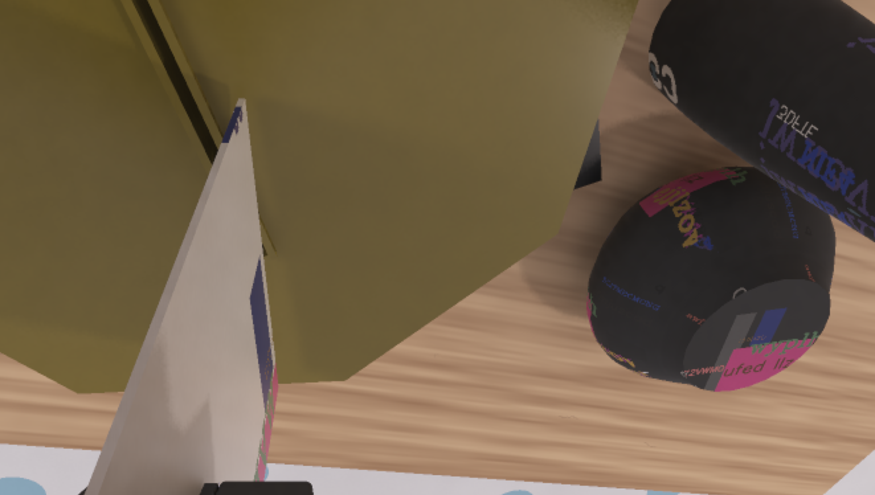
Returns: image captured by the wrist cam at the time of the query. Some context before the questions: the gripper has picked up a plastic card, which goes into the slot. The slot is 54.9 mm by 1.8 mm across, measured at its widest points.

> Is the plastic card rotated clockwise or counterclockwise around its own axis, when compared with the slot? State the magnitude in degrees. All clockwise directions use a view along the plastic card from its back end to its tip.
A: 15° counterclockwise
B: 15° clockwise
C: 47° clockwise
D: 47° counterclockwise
B

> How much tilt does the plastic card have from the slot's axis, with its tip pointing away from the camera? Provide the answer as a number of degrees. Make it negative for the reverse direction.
3

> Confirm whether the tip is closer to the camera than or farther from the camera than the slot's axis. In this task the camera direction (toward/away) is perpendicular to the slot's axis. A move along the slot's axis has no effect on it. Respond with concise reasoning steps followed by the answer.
Tip at (261, 262), slot at (190, 107)
Gap along the axis ≈ 1.9 mm
Pushed straight in, it lands at (260, 255)
Its miss has a component of 151.0 px farther from the camera
Scale that way ≈ 5.86 px/mm
Offset = 151.0 / 5.86 = 25.8 mm
=> Farther

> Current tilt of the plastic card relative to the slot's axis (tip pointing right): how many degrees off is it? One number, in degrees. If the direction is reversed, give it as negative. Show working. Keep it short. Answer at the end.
Tip at (261, 262)
30 mm back along its center line: (231, 394)
If it were straight, that would be at (279, 401)
The difference has a component of 47.2 px left
At about 7.9 px/mm, that's 47.2 / 7.9 = 6.0 mm
Its back end leans asin(6.0 / 30) = 12° that way, so its tip points right
=> 12

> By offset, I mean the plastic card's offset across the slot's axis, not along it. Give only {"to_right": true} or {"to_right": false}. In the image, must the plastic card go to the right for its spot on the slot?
{"to_right": false}

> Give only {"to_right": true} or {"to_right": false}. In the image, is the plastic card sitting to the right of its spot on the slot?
{"to_right": true}
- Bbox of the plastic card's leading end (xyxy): [239, 107, 277, 380]
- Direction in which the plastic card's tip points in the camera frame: [0.00, -0.62, 0.79]
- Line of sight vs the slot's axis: 25°
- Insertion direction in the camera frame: [-0.20, -0.65, 0.73]
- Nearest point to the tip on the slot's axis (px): (191, 113)
